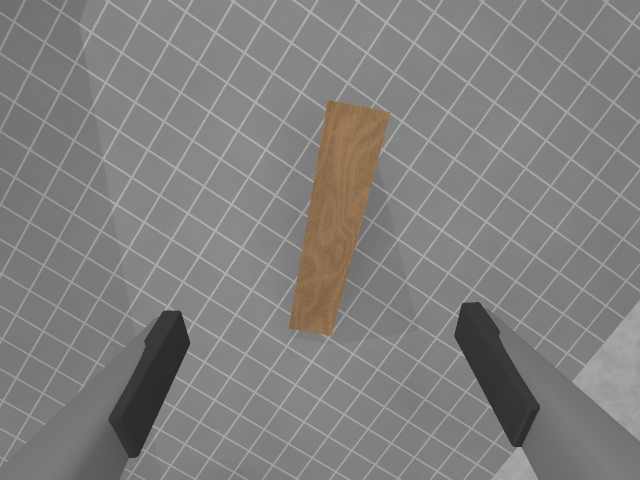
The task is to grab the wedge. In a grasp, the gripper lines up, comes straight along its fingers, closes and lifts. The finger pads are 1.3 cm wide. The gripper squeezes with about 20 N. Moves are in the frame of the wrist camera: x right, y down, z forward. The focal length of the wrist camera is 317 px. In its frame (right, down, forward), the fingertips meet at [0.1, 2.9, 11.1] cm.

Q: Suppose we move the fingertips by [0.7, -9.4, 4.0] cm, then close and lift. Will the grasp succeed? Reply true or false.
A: true

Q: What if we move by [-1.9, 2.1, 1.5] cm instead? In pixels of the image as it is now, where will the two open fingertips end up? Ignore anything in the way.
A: [155, 368] and [392, 361]

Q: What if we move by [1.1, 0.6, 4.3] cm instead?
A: [246, 315] and [442, 309]

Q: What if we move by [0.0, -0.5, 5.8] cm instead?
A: [232, 287] and [409, 283]

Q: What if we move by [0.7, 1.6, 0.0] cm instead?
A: [207, 372] and [477, 364]

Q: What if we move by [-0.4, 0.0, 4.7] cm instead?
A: [218, 301] and [408, 296]

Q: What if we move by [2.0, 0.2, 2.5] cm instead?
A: [257, 316] and [479, 310]

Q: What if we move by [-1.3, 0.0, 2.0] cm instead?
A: [175, 314] and [405, 307]

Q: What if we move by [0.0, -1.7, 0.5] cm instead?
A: [191, 277] and [451, 270]
